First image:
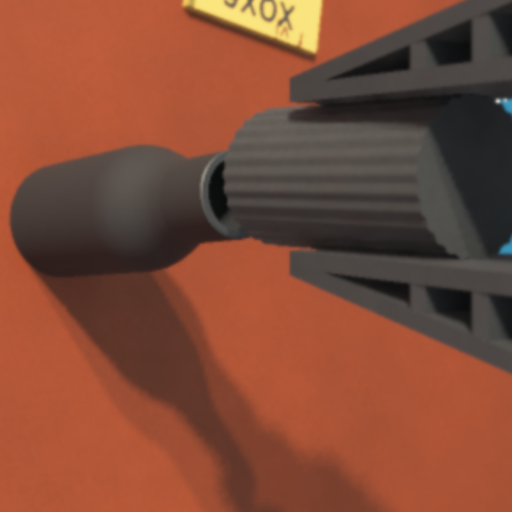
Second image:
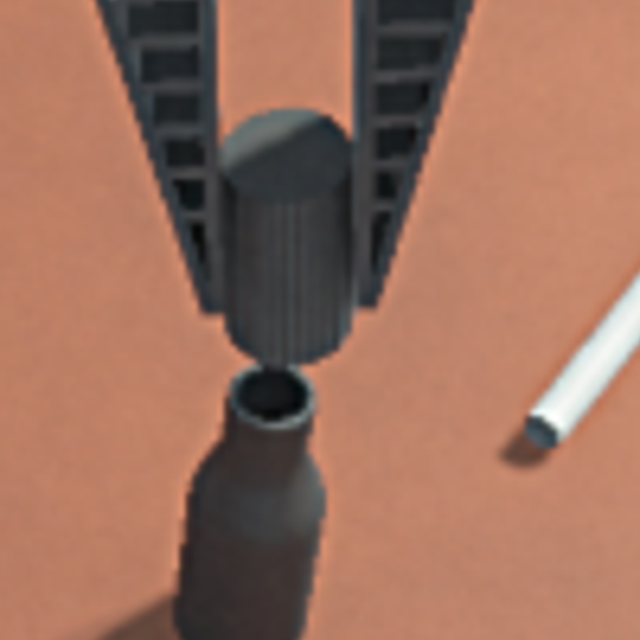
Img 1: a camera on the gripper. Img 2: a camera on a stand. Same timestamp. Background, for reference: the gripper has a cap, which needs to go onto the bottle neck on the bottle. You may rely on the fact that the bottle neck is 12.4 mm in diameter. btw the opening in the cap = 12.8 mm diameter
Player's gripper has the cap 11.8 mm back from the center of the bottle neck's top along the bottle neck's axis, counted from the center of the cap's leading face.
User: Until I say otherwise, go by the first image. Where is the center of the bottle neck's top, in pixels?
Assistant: [238, 194]

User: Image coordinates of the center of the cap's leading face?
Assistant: [278, 176]

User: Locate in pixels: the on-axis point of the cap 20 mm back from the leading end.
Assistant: [394, 176]

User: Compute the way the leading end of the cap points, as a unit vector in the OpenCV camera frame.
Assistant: [-0.54, 0.00, 0.84]

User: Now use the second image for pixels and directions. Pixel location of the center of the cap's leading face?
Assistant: [288, 320]

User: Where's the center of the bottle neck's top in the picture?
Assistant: [272, 393]

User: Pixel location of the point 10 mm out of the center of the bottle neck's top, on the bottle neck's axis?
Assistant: [279, 344]

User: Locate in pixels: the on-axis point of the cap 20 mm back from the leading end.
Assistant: [287, 216]

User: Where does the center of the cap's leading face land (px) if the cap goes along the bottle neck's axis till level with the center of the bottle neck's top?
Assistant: [280, 378]

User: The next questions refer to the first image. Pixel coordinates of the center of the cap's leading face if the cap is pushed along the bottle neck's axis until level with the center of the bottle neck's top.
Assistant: [221, 185]

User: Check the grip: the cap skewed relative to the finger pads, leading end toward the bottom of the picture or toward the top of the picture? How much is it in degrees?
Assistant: 0°

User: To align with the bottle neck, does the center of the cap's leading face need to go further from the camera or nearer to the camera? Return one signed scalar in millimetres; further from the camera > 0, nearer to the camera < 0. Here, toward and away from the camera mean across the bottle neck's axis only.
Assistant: 2.6

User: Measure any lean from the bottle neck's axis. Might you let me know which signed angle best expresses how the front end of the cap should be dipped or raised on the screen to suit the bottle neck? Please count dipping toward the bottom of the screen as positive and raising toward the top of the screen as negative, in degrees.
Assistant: +6°
